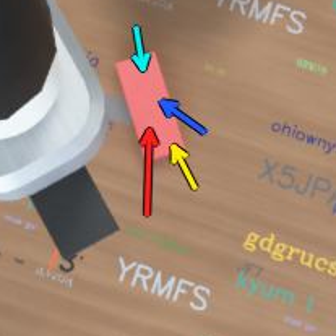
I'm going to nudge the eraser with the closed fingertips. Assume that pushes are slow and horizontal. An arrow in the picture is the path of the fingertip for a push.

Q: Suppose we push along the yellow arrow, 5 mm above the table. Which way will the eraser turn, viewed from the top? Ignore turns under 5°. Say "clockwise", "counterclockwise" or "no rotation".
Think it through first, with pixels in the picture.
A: The push goes from [194, 187] to [174, 147].
In the picture, it goes mostly up.
The center of mass is at [150, 107].
The push's line passes through the center of mass.
Pushing up, through the center of mass, slides it with almost no turn.
Answer: no rotation
